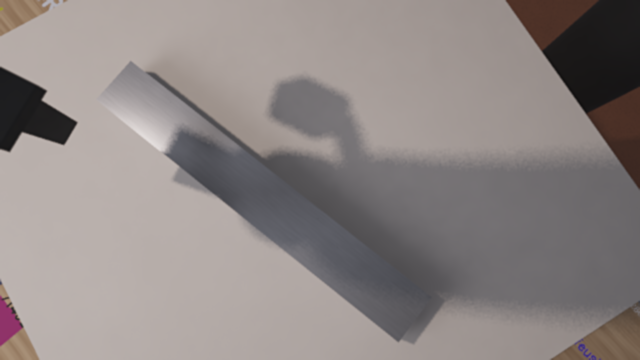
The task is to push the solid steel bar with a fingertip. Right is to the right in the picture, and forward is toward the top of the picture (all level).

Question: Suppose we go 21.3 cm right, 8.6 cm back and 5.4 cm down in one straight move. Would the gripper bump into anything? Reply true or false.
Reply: false
